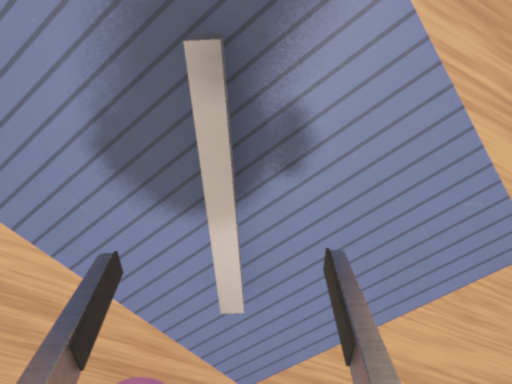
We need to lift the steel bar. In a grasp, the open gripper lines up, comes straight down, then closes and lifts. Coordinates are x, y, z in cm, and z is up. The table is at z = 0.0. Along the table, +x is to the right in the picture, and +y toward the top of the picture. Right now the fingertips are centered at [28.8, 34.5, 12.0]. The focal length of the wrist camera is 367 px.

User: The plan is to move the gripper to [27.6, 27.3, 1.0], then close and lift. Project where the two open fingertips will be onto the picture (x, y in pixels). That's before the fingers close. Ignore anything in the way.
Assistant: [171, 228] and [267, 226]

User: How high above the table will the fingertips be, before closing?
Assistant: 1.0 cm

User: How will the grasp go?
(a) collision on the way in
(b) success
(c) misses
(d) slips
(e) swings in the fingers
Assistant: b
